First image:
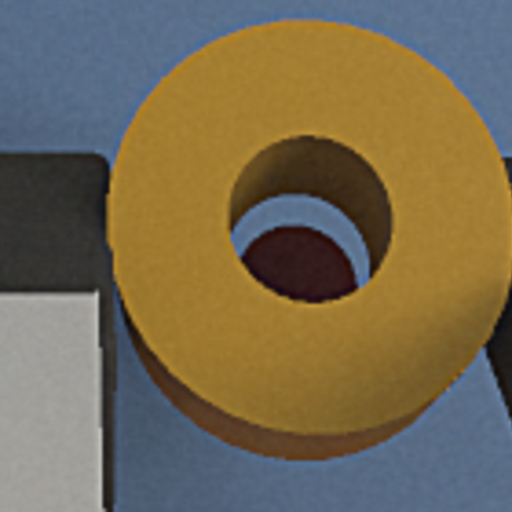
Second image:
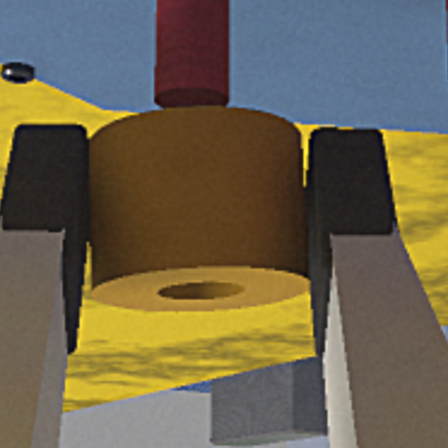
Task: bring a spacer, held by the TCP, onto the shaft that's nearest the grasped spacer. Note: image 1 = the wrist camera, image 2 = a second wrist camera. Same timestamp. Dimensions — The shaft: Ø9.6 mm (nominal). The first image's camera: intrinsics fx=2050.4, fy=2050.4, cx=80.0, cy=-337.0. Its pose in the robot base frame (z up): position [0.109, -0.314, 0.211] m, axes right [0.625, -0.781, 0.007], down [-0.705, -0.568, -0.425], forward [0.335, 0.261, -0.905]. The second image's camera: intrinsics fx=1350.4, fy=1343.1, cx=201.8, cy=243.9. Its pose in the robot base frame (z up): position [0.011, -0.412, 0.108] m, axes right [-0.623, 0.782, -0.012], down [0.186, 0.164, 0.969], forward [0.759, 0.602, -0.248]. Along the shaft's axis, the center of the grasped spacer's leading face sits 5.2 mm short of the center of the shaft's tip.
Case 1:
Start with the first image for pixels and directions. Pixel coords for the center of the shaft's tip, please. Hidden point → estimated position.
(295, 288)
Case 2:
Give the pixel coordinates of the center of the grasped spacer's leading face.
(296, 268)
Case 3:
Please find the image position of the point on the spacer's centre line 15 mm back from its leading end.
(306, 230)
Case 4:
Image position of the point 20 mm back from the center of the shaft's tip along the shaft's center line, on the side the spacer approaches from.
(325, 244)
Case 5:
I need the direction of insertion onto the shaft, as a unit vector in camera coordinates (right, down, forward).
[-0.01, 0.42, 0.91]
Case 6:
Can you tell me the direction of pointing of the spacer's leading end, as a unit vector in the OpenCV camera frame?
[0.05, 0.44, 0.90]
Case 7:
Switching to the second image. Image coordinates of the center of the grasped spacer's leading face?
(194, 140)
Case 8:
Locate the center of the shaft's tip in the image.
(191, 100)
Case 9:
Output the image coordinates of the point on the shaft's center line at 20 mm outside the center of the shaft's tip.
(189, 252)
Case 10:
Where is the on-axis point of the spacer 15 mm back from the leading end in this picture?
(199, 255)
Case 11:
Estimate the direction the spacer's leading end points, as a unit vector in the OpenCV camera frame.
[-0.04, -0.97, 0.23]
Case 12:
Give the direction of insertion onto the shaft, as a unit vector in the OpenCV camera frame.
[0.01, -0.97, 0.25]
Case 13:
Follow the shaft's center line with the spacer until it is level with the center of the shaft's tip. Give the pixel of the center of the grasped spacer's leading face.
(195, 102)
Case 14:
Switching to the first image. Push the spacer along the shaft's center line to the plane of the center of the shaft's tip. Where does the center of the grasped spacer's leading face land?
(289, 279)
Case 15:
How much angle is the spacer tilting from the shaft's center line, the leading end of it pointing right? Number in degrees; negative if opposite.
3
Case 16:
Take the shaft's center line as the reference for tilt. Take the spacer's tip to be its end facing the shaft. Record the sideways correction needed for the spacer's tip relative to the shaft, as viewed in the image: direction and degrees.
Left, 3°
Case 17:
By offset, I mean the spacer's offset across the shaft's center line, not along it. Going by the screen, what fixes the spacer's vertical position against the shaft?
Bring it lower
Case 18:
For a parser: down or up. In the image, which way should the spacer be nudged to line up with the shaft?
down
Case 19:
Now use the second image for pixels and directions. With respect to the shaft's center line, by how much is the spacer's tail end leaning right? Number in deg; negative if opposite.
3
